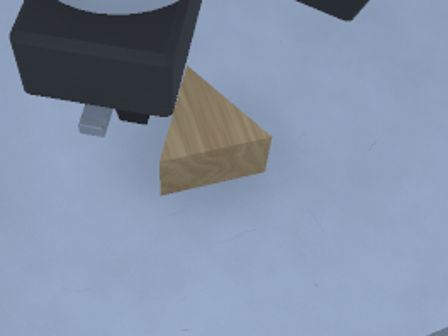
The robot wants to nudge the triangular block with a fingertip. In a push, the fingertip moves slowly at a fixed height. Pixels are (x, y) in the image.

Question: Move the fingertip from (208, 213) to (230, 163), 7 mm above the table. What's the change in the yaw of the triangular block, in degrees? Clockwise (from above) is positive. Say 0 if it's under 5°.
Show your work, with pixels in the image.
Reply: In the image, it goes mostly up.
The center of mass is at (204, 138). Projected to the push's height, it's at (204, 148).
The push's line passes right of the center of mass.
Pushing up, right of the center of mass, turns it counterclockwise.
Answer: -21
